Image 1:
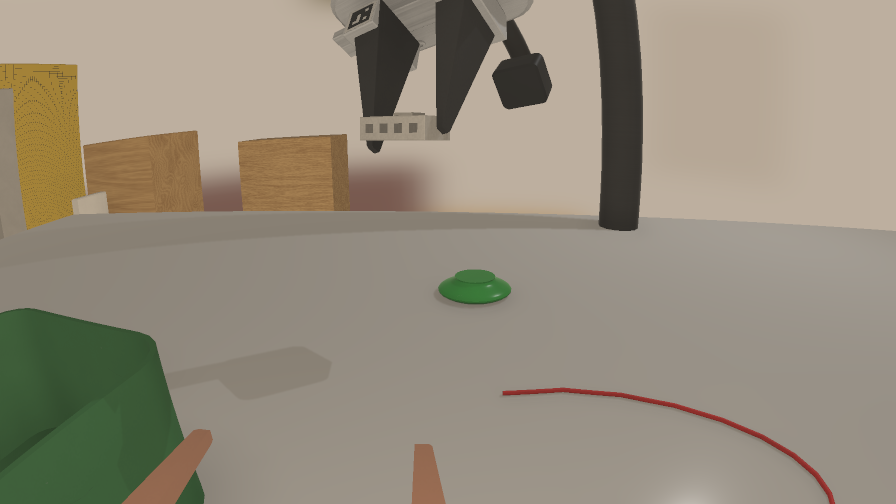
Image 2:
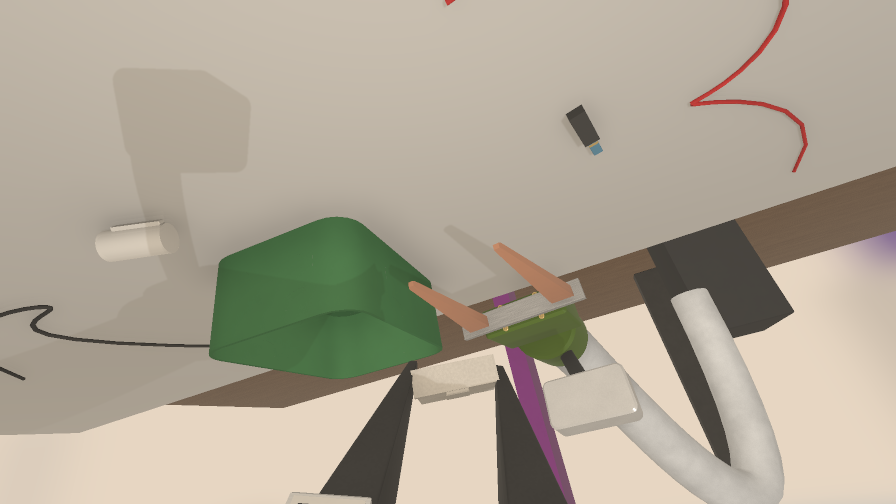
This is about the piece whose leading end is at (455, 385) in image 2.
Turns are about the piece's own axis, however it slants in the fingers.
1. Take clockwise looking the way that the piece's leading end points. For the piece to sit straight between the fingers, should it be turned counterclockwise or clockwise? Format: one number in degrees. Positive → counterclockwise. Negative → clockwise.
-14.2
